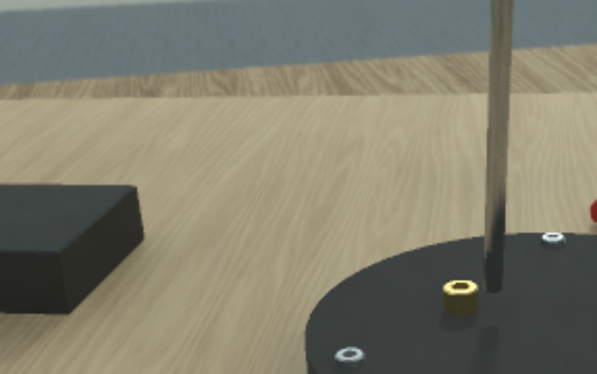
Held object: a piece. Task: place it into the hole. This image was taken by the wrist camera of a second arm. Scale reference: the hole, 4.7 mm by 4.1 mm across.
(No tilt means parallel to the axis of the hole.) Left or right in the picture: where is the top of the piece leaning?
Right
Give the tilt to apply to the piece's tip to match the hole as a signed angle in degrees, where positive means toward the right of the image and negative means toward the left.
+2°
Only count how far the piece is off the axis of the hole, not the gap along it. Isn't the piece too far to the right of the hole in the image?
Yes
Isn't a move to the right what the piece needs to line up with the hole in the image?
No
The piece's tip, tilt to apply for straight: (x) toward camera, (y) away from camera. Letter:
x
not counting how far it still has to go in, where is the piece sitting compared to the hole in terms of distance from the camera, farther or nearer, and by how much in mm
nearer, 2.4 mm
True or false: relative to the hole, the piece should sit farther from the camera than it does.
True
